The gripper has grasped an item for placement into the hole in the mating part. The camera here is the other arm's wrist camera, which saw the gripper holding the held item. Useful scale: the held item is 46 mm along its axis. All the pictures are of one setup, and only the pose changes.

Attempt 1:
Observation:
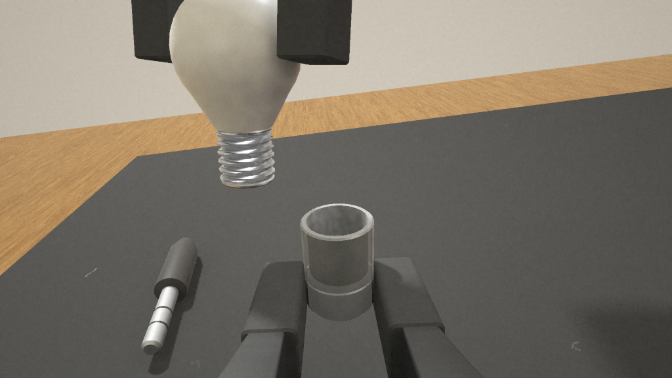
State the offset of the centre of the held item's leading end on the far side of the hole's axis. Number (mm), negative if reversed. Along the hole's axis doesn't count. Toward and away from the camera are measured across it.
+13.0
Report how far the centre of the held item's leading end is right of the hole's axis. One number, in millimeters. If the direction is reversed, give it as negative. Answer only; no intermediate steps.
-20.9
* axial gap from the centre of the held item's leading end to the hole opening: 7.1 mm

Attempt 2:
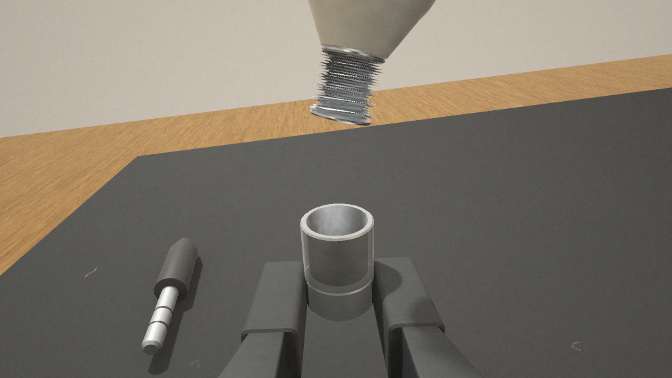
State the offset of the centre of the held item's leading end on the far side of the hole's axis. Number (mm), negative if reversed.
+0.1
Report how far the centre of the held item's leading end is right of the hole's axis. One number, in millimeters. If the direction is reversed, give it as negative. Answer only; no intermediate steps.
+1.5
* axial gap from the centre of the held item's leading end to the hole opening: 24.7 mm

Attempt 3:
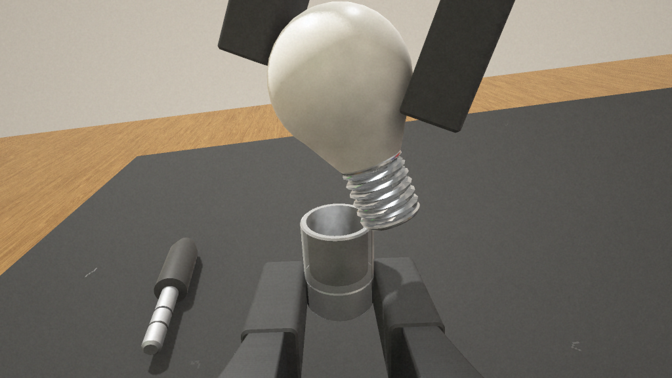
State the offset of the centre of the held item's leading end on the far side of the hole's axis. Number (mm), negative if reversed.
-5.3
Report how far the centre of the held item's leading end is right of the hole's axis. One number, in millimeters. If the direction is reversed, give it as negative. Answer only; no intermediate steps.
+12.6
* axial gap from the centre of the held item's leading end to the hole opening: 3.8 mm

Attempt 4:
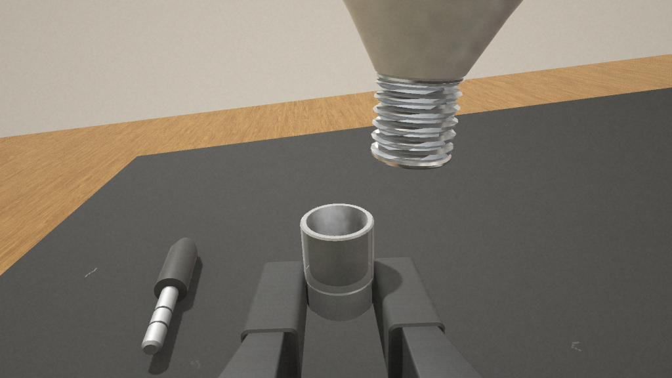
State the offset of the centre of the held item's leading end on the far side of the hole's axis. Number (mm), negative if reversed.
-17.9
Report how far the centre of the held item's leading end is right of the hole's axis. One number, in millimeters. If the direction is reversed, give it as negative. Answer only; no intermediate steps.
+14.7
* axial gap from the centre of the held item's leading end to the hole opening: 22.7 mm
